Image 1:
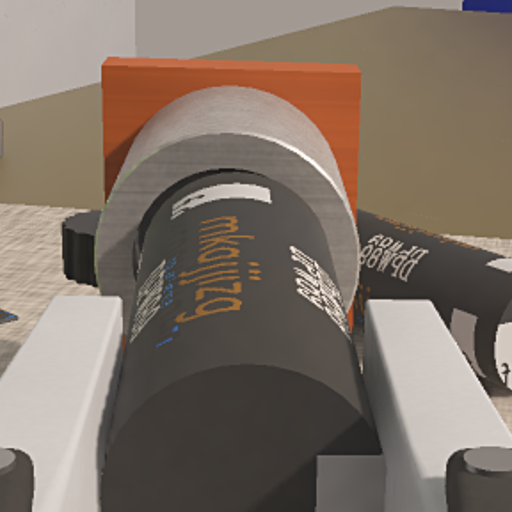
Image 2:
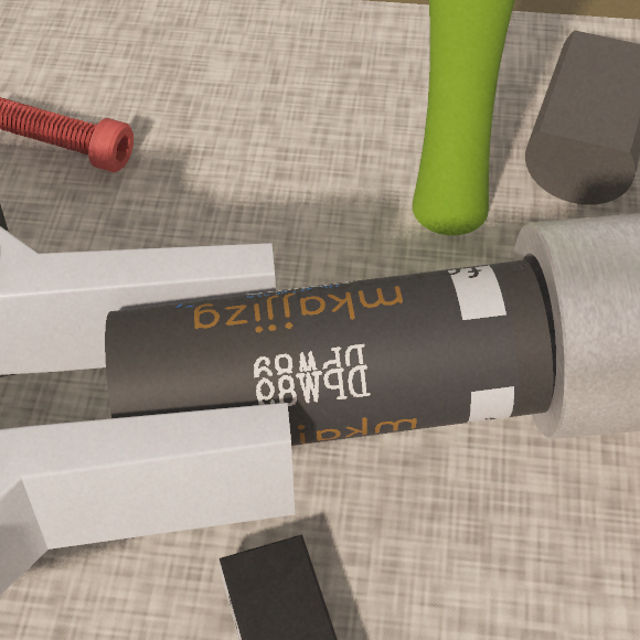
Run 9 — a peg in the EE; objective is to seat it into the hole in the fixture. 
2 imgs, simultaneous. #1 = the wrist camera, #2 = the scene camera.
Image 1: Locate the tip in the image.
(236, 263)

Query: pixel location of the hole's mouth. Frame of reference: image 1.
(228, 261)

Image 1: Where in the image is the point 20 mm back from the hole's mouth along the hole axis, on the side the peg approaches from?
(226, 304)

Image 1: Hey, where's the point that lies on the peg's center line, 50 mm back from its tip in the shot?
(242, 410)

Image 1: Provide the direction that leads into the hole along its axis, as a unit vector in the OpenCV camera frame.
[-0.10, -0.32, 0.94]

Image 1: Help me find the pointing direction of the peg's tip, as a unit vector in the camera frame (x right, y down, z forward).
[-0.12, -0.36, 0.93]

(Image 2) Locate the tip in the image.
(532, 335)

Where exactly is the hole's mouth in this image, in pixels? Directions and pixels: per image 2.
(535, 330)

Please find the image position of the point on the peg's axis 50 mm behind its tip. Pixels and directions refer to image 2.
(236, 373)

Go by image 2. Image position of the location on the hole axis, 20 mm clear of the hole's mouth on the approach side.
(418, 340)

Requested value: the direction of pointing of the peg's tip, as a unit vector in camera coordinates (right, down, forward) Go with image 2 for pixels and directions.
[0.99, -0.12, 0.05]

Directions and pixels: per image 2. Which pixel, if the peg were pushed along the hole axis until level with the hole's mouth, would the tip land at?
(537, 335)

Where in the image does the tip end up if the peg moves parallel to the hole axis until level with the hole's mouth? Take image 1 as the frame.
(236, 262)

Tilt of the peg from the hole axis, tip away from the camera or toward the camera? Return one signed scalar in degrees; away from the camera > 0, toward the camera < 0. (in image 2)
-1.1

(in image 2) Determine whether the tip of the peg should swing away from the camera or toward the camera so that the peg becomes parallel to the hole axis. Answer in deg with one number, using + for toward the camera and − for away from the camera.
-1.1

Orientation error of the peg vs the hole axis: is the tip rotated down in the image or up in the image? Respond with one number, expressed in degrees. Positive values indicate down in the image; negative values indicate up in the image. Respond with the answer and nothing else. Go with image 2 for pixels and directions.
-2.3

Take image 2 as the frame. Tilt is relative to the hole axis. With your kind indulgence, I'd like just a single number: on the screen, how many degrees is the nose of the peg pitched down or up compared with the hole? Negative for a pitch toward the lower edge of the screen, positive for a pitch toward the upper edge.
+2.3°

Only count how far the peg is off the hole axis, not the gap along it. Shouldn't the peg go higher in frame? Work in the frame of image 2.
Yes

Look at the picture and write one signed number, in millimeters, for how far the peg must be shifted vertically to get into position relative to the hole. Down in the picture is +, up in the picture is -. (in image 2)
-0.9 mm

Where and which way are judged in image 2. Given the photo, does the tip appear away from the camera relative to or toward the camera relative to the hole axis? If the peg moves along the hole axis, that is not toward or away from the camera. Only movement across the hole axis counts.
Toward

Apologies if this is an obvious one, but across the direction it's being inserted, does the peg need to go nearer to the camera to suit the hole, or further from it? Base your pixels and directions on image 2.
further

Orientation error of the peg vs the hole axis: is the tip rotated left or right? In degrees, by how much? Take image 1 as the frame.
Left, 1.3°

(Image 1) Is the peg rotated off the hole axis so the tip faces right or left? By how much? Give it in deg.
Left, 1.3°
